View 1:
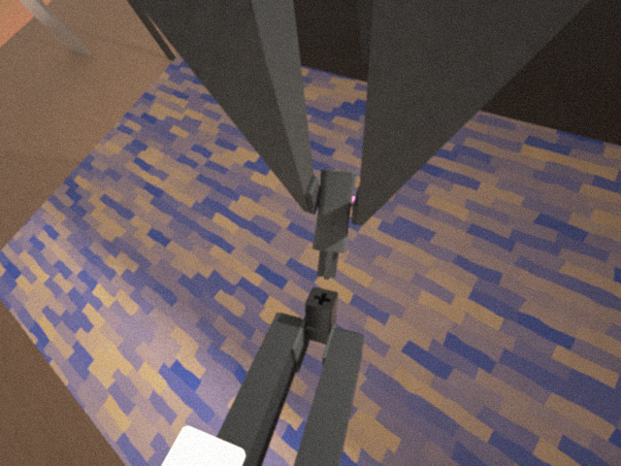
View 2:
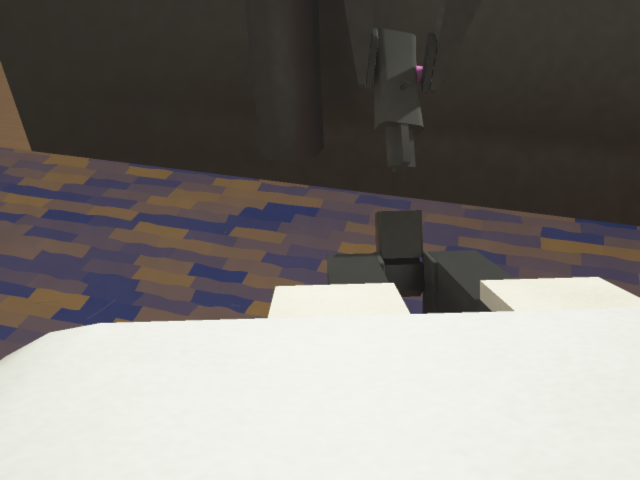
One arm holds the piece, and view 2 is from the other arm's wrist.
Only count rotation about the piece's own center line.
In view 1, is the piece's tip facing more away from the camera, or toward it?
away
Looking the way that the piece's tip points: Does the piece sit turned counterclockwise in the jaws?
yes
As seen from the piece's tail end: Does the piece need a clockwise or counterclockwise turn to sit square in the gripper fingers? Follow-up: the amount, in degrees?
16° clockwise
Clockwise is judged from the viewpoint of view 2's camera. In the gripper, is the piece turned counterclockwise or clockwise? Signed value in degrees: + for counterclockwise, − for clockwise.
-16
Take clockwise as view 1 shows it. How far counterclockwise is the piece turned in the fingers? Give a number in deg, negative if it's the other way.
16
